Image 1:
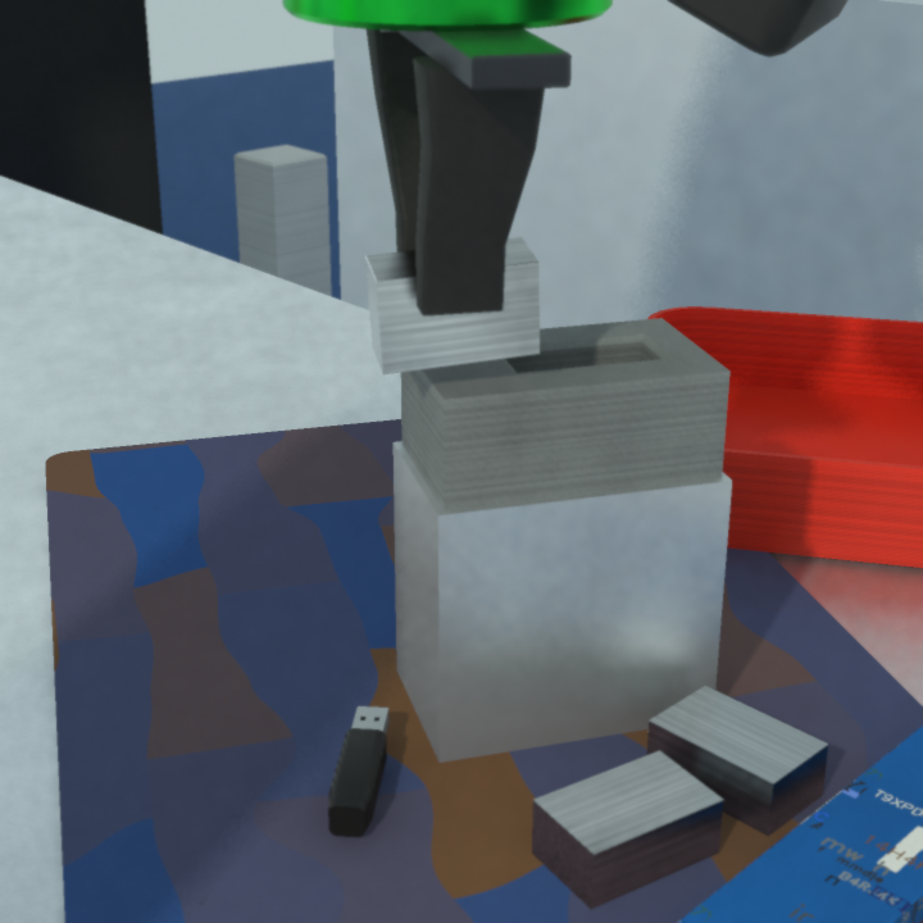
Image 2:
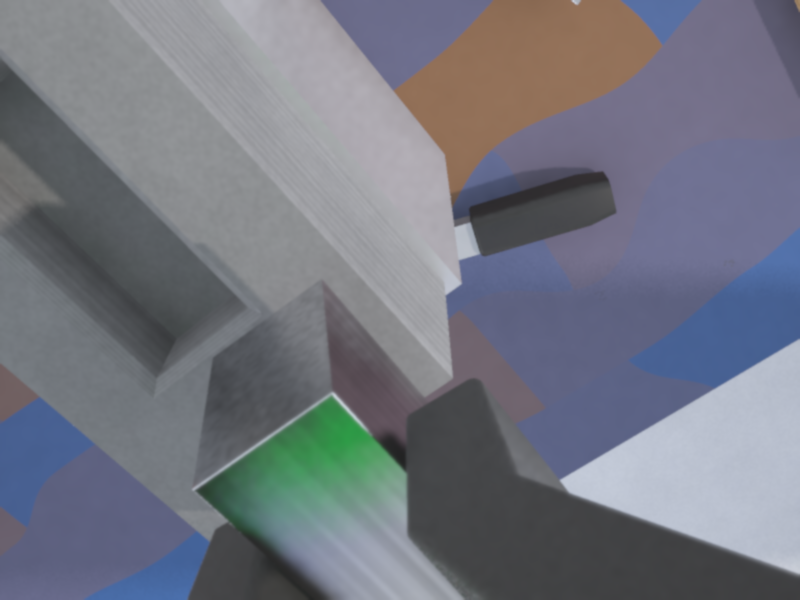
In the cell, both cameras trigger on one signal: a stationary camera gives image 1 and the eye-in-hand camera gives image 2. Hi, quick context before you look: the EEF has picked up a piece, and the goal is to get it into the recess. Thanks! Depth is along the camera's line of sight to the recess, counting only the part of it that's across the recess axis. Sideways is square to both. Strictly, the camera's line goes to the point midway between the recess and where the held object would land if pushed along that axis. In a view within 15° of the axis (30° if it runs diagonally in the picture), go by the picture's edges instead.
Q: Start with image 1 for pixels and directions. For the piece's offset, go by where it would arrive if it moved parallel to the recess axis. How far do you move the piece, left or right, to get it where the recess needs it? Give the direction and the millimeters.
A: 30.5 mm right

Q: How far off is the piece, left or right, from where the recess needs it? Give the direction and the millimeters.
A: 30.5 mm left

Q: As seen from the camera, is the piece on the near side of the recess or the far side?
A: near

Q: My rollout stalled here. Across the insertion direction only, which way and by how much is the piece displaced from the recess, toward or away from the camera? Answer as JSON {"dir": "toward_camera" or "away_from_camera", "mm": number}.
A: {"dir": "toward_camera", "mm": 23.5}

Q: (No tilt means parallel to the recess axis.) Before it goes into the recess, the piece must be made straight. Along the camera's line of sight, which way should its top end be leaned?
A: Away from the camera

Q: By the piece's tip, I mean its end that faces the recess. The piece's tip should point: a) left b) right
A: a

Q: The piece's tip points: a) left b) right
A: b

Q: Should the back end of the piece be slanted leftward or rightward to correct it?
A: It should be slanted rightward.

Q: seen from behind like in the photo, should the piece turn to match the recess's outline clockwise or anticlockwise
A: anticlockwise
